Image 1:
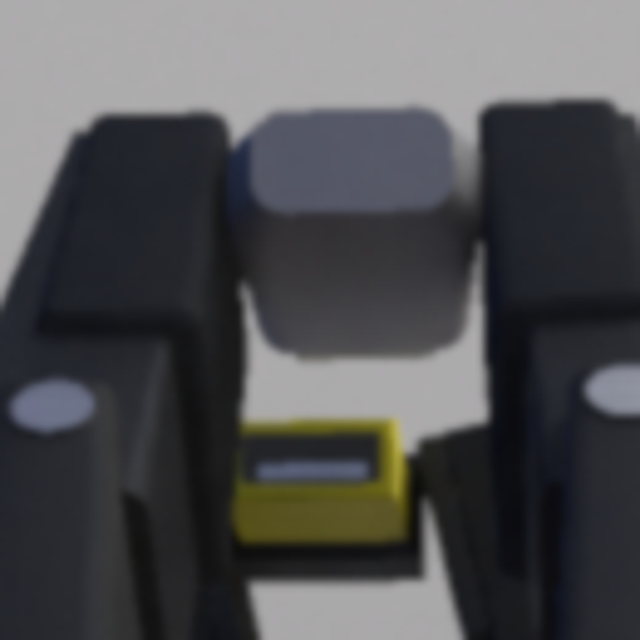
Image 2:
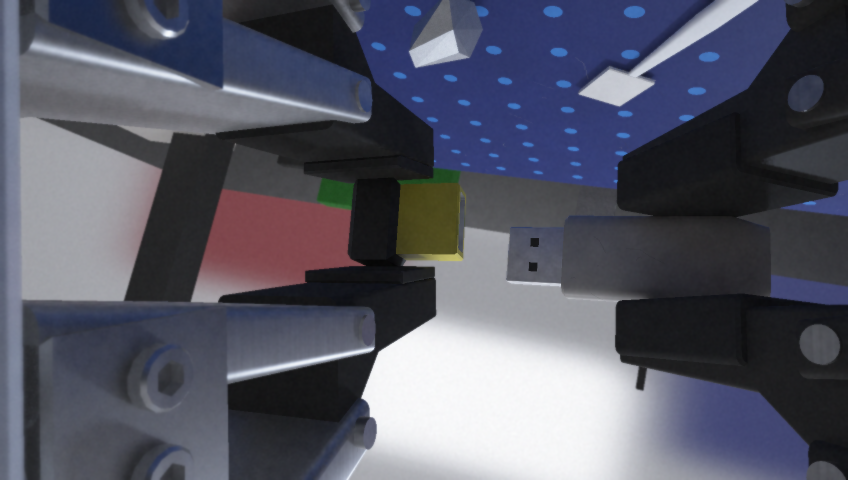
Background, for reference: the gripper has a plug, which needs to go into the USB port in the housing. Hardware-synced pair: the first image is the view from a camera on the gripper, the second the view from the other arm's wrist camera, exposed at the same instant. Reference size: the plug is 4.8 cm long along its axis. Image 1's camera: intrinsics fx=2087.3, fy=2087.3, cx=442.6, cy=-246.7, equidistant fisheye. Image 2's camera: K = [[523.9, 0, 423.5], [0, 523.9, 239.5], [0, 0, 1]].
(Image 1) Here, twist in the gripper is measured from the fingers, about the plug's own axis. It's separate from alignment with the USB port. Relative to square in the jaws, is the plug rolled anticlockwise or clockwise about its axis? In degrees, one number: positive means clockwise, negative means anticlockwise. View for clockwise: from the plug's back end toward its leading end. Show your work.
Across its leading end, its midline runs from (295, 336) to (435, 333)
Square in the fingers, that would run from (295, 336) to (435, 333)
So it's rolled about 0°
Answer: 0
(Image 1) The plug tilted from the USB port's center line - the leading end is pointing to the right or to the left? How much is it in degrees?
left, 1°
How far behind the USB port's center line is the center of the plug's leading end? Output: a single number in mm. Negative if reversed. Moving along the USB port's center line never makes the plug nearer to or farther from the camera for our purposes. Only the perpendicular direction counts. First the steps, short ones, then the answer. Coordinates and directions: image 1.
Image 1: leading end at (365, 335), USB port at (311, 458)
Image 2: leading end at (510, 255), USB port at (461, 222)
Let g be the gap along the axis, d the offset away from image 1's camera, and s the offset to the right in image 1
s ≈ 7.1 mm
In image 1 it looks 9.0 mm out along the axis: 0.34 g + 0.94 d - 0.05 s = 9.0
In image 2 it looks 10.7 mm out along the axis: 0.98 g + 0.2 d - 0.01 s = 10.7
Solving: g = 9.7 mm, d = 6.5 mm
Answer: 6.5
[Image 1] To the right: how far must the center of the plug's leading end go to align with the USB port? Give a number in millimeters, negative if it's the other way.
-7.1
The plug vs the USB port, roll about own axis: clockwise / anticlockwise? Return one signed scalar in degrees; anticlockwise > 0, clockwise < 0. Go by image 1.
1
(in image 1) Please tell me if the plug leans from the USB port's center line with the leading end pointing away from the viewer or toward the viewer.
away
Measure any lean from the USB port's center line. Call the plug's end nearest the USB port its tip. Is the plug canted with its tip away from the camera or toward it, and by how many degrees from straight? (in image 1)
Tip away from the camera, 9°
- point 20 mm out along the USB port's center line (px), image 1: (287, 377)
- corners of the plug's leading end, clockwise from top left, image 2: (509, 226), (514, 231), (511, 283), (505, 281)
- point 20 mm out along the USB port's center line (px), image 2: (558, 222)
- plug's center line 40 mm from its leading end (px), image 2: (717, 262)
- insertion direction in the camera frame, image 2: [-0.96, 0.00, 0.27]
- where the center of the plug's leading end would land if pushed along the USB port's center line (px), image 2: (467, 255)
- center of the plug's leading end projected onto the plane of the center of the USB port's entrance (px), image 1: (373, 375)
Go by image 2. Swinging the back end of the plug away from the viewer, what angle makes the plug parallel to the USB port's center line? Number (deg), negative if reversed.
9
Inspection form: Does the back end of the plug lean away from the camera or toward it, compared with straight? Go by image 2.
The back end leans 9° toward the camera.
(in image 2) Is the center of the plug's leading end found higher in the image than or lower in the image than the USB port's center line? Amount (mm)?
lower, 7.1 mm
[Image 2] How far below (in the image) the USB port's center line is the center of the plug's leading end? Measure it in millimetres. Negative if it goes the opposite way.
7.1
